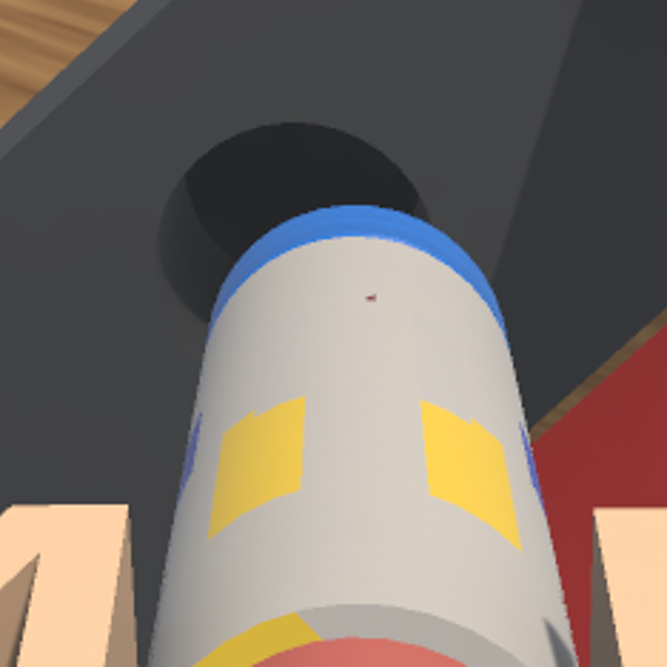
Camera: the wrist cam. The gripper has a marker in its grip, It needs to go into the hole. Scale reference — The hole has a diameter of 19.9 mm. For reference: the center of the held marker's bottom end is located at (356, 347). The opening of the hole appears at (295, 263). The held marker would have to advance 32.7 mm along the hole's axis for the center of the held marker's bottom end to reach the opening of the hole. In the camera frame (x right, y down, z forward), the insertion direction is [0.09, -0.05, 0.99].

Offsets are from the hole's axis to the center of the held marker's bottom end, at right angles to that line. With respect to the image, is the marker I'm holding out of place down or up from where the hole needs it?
up
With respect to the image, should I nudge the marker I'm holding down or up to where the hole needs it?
down
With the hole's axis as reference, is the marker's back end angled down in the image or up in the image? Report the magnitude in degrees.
1° down
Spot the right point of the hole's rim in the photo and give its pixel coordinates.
(438, 266)
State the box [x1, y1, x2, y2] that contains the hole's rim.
[154, 123, 437, 403]
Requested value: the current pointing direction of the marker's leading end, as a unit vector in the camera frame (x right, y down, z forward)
[0.09, -0.08, 0.99]
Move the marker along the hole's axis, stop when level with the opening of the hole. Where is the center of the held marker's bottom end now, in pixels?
(354, 234)
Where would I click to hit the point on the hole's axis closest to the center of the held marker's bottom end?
(286, 381)
